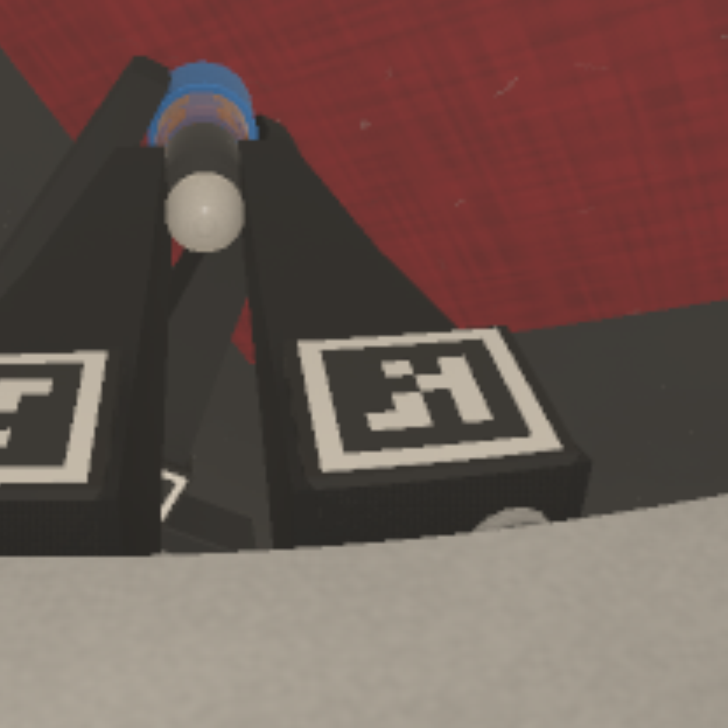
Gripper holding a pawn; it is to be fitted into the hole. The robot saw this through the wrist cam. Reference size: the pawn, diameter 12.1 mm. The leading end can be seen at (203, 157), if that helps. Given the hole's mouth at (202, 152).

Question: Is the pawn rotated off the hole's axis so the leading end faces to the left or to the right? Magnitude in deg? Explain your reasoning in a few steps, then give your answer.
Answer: Leading end at (203, 157)
20 mm back along its center line: (204, 205)
If it were straight, that would be at (204, 205)
The difference has a component of 0.6 px to the right
At about 7.24 px/mm, that's 0.6 / 7.24 = 0.1 mm
Its back end leans asin(0.1 / 20) = 0° that way
Final answer: 0 degrees
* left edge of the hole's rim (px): (164, 152)
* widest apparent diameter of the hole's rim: 77 px
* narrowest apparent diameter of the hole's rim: 72 px
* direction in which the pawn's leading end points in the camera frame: [-0.02, -0.38, 0.93]
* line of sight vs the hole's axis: 19 degrees
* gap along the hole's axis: 2.7 mm
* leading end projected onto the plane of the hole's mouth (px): (202, 152)
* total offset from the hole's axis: 0.0 mm
